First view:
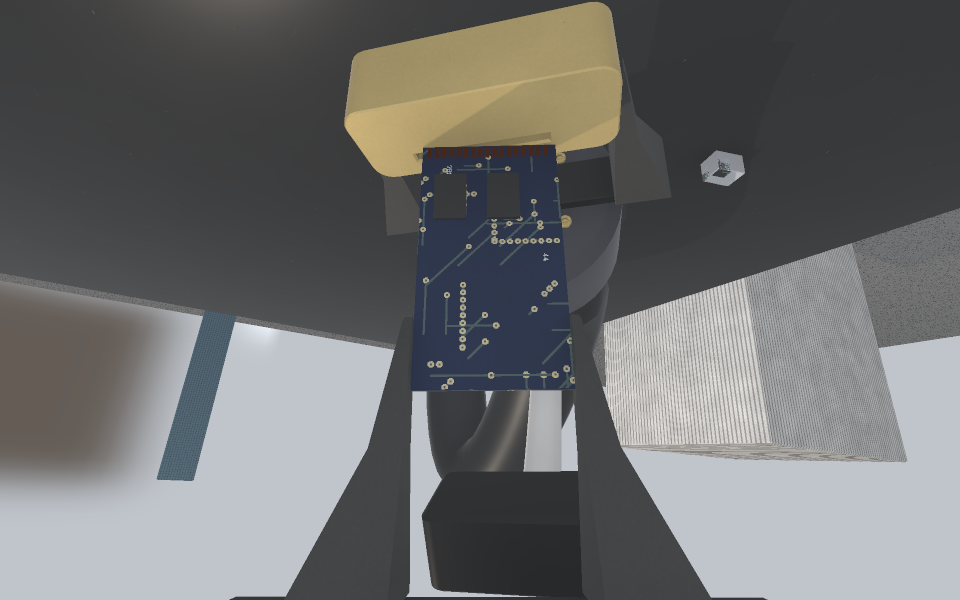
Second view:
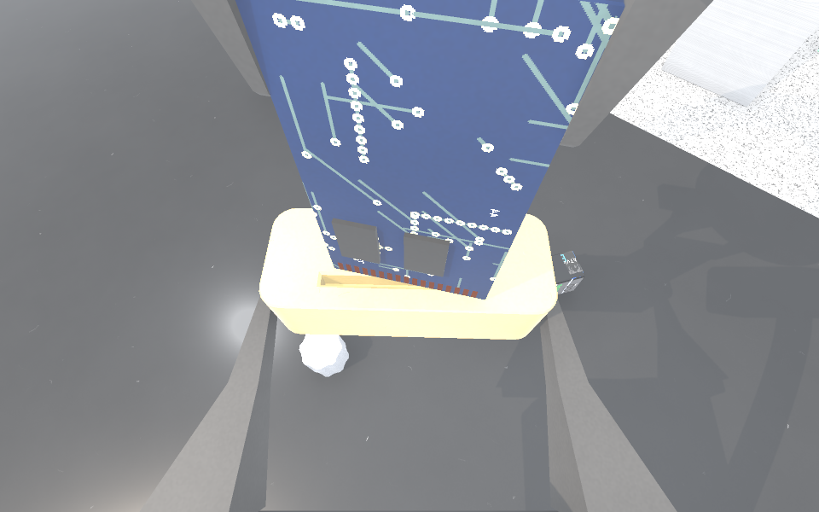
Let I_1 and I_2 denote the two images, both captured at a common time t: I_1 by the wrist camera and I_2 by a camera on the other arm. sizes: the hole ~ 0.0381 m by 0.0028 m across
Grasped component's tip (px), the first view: (488, 147)
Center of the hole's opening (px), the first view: (481, 148)
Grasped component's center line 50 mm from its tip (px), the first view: (491, 315)
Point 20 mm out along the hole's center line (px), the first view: (481, 209)
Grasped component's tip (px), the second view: (408, 281)
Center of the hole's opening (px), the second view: (399, 281)
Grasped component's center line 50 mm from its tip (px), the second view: (410, 122)
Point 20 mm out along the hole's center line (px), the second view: (397, 239)
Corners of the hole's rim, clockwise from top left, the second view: (321, 273), (478, 277), (479, 288), (319, 284)
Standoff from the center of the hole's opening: 0.000 m
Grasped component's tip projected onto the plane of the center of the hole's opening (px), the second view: (408, 281)
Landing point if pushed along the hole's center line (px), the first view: (488, 146)
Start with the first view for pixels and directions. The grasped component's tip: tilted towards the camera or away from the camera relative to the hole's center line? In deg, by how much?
0°
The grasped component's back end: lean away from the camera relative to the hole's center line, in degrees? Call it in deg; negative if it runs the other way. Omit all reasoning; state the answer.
0
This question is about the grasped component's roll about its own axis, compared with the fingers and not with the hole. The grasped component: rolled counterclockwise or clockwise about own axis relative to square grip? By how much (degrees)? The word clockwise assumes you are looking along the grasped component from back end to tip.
0°
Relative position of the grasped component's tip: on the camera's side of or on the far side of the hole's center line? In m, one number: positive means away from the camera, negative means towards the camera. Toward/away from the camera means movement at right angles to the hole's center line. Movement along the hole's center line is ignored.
0.000
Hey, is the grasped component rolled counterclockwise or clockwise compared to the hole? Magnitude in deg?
Clockwise, 11°
